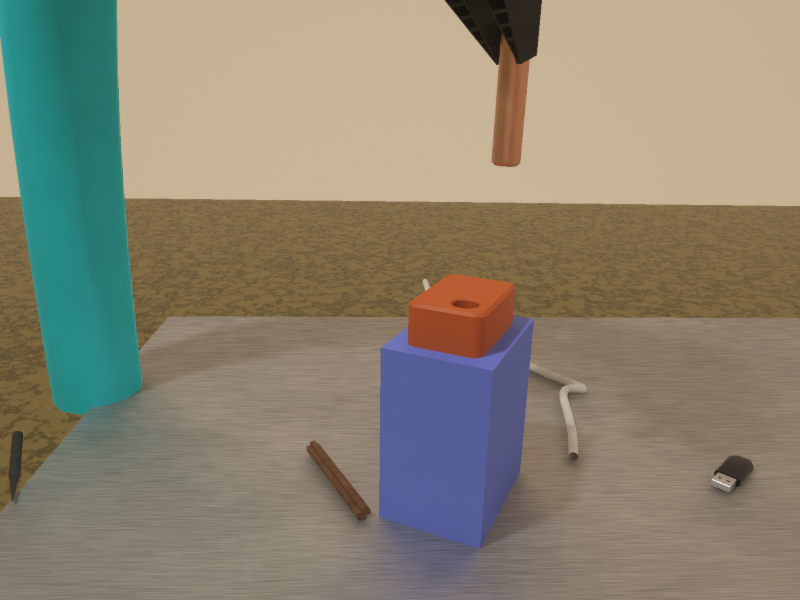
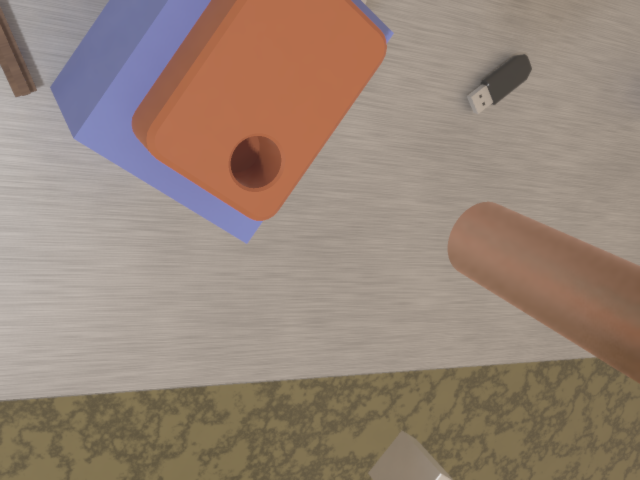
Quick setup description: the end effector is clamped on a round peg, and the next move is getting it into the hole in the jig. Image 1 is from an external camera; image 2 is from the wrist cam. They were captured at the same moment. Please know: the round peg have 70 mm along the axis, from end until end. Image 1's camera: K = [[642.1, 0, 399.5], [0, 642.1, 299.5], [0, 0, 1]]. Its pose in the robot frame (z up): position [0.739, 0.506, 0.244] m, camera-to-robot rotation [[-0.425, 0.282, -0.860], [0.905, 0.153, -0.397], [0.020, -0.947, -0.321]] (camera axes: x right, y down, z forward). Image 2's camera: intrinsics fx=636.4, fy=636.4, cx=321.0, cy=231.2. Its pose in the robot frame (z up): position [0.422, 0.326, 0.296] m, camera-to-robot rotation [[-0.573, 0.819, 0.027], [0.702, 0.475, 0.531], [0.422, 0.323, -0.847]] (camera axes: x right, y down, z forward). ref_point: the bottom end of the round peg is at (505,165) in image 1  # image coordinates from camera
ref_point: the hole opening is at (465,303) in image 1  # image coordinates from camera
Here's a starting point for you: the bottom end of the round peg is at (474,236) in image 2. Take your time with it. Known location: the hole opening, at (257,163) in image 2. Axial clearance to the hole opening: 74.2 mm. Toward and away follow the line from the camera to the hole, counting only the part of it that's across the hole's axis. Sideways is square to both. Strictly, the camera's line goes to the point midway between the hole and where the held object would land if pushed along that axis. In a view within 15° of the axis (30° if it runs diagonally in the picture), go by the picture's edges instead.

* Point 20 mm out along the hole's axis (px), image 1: (467,268)
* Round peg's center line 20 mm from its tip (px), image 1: (508,125)
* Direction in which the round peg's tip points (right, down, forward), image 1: [-0.03, 0.95, 0.32]
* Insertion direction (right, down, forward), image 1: [-0.02, 0.95, 0.32]
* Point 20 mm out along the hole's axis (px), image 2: (283,181)
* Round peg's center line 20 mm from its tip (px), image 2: (549,275)
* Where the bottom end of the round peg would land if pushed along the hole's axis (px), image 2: (315,152)
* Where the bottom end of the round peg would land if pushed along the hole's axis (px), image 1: (495,300)

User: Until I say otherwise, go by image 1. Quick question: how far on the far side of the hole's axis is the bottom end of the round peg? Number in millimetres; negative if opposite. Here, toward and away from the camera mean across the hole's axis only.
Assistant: 7.8

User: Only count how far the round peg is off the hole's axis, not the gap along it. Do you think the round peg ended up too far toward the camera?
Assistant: No

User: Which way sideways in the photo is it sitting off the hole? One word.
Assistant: right

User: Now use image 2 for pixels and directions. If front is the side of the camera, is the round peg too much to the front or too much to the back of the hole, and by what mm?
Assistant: Too much to the back, 14.4 mm.

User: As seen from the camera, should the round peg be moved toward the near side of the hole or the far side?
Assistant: near
